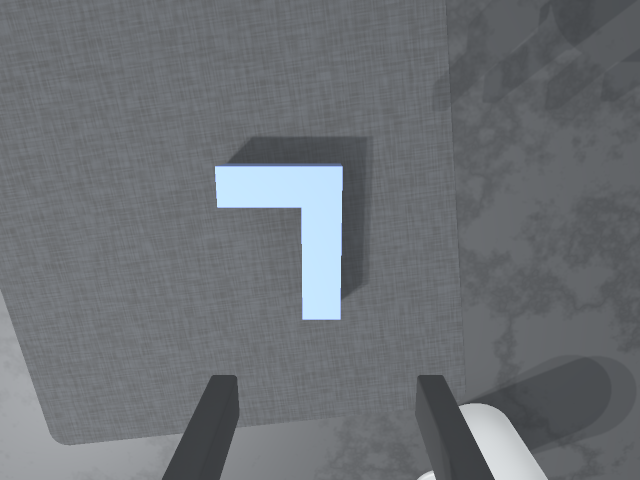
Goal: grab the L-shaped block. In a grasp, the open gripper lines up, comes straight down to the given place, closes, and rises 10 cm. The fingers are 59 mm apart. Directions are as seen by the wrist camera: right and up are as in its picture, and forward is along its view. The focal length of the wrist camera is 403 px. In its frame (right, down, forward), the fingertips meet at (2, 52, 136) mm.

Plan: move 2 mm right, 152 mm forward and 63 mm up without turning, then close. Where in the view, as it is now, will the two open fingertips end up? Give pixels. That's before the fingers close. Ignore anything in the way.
(284, 224) and (367, 224)

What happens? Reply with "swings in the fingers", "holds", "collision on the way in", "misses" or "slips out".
holds

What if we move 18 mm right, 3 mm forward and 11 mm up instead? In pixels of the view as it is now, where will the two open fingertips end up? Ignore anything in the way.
(294, 359) and (467, 359)

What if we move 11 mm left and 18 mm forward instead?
(221, 376) and (376, 375)

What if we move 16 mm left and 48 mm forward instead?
(226, 353) and (355, 353)

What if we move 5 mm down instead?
(239, 408) and (414, 408)

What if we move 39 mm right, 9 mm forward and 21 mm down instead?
(353, 442) and (517, 442)

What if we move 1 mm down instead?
(239, 395) and (414, 395)
